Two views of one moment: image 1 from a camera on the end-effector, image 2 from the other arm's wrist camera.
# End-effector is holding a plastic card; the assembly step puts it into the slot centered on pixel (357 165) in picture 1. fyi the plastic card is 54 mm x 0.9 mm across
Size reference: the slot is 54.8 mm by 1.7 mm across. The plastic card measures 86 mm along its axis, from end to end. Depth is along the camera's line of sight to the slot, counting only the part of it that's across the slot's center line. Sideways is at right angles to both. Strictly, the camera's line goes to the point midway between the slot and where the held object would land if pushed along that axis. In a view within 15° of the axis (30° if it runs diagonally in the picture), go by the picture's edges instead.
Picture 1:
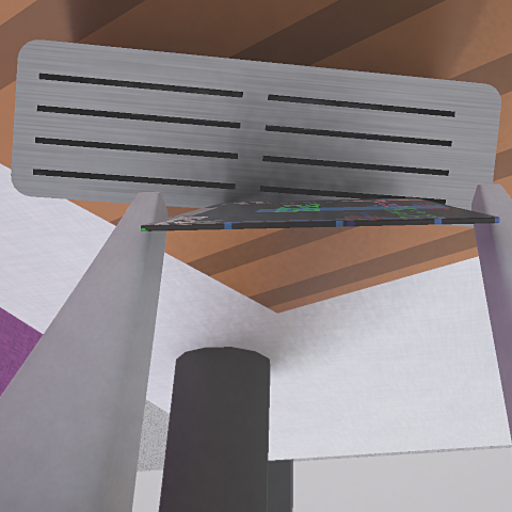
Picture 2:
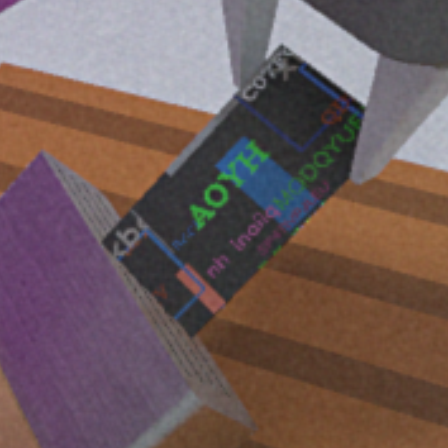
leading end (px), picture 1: (319, 201)
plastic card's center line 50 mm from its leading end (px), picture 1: (319, 211)
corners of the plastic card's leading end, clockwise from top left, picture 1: (228, 202), (410, 198), (410, 201), (228, 205)
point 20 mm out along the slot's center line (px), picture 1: (372, 173)
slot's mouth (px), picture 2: (167, 327)
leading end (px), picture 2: (144, 288)
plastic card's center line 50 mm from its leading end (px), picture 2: (252, 173)
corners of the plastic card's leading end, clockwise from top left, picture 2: (102, 244), (103, 245), (190, 335), (189, 334)
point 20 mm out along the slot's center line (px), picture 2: (211, 286)
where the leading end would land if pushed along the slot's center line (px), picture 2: (137, 295)
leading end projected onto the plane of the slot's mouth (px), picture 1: (317, 199)
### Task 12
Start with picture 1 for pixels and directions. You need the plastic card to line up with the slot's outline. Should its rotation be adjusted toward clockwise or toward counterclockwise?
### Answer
It should be adjusted toward clockwise.
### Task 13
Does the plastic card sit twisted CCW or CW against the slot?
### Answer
It sits twisted 6.2° CCW.
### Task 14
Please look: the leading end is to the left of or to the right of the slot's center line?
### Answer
left
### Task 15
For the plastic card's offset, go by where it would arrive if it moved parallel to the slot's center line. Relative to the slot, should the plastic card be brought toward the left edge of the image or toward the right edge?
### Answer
It should be brought toward the right edge.
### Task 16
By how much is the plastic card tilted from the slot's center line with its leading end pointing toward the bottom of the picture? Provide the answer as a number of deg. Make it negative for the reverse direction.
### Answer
6.6
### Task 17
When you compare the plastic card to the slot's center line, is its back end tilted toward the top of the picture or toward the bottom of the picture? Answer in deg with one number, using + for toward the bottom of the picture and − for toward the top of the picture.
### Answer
-6.6
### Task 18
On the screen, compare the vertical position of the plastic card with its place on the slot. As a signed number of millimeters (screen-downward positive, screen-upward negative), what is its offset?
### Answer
+9.6 mm
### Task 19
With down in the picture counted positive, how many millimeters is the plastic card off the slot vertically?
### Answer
9.6 mm
